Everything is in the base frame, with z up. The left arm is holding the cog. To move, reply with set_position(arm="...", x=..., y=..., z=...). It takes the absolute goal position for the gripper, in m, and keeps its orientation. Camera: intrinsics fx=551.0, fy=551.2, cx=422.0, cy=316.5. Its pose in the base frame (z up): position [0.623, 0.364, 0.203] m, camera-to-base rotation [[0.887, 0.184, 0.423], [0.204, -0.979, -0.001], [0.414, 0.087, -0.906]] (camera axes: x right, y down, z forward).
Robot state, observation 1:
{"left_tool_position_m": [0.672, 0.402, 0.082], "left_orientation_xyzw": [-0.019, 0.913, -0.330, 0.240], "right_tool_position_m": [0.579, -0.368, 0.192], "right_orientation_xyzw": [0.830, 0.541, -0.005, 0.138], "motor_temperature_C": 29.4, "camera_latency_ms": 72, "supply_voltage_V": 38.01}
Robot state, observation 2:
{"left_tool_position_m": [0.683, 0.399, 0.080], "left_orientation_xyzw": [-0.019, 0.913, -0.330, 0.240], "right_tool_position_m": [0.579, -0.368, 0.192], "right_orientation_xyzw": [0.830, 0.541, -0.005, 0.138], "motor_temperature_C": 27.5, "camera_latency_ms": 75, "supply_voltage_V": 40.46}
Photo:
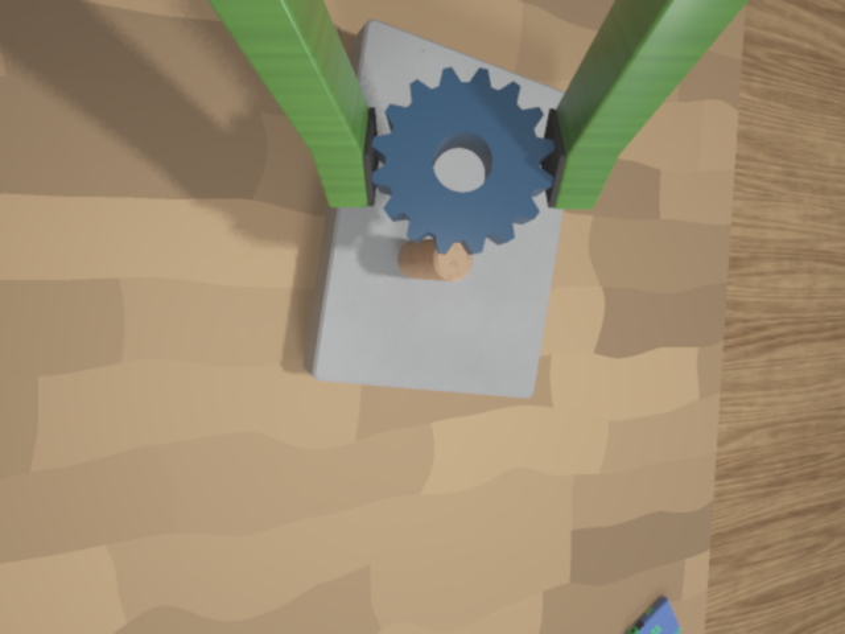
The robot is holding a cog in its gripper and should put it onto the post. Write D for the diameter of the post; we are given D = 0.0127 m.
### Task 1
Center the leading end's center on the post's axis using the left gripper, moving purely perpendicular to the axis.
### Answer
set_position(arm="left", x=0.692, y=0.379, z=0.080)

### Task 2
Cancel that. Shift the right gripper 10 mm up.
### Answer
set_position(arm="right", x=0.579, y=-0.368, z=0.202)
